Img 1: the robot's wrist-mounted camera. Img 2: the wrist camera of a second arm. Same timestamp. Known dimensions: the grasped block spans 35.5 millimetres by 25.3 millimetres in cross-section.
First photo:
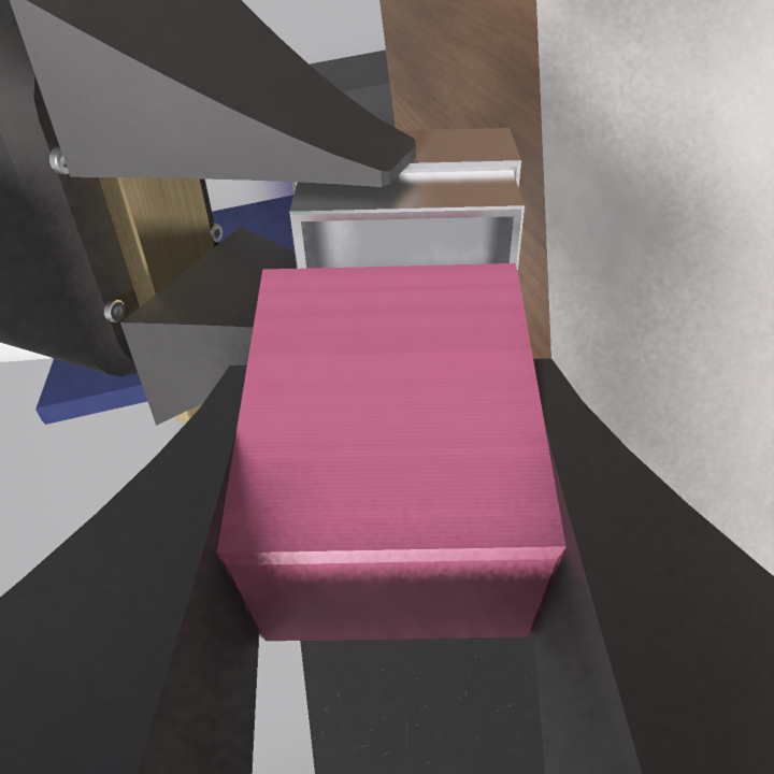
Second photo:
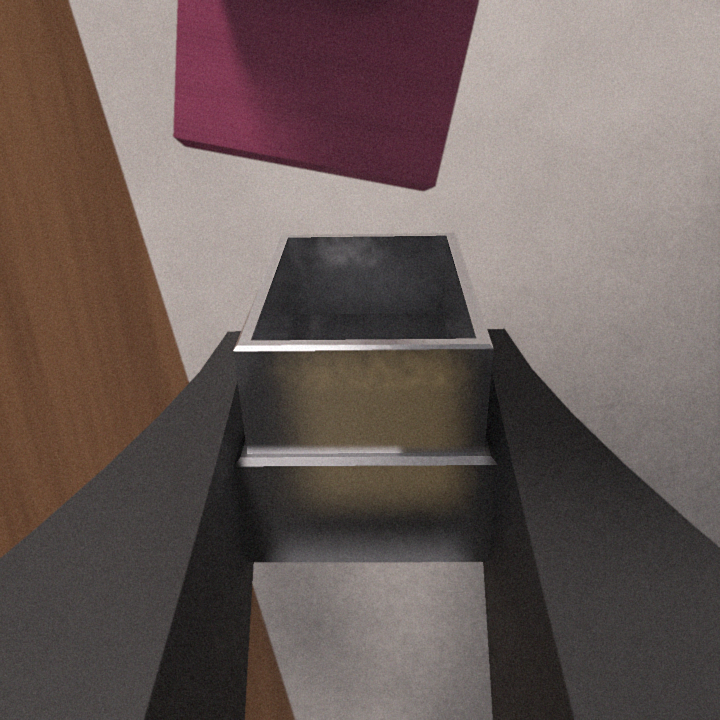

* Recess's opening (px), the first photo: [408, 284]
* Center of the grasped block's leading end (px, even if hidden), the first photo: [391, 324]
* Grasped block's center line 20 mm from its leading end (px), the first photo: [392, 430]
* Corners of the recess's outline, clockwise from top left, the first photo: [300, 221], [513, 216], [502, 340], [316, 344]
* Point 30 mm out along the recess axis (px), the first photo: [411, 392]
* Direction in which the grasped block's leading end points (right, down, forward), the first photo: [-0.01, -0.78, 0.62]
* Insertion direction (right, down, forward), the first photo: [0.00, -0.65, 0.76]
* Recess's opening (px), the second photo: [365, 279]
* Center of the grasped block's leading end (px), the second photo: [319, 136]
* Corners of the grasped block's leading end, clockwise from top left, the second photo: [185, 146], [246, 98], [408, 130], [423, 191]
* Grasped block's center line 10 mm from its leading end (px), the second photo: [332, 46]
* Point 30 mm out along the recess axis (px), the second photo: [360, 38]
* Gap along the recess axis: 19.6 mm
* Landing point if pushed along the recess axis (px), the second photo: [327, 287]
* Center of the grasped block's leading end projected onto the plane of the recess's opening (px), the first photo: [391, 260]
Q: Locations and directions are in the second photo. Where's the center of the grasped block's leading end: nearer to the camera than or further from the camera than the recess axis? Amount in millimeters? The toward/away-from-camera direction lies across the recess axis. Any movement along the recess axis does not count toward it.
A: 2.5 mm nearer
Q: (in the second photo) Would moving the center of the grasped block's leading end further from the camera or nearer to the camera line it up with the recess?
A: Further
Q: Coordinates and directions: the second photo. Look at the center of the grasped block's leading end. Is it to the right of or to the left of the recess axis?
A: Left
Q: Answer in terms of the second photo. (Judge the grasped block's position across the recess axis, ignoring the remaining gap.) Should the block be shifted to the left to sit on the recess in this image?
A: No
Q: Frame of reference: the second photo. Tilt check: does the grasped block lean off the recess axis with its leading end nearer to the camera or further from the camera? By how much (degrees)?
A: 1 deg further
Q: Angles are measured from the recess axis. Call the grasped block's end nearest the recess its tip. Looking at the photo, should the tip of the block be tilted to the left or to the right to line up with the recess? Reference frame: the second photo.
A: To the right.
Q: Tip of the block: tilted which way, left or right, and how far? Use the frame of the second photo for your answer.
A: 11° to the left
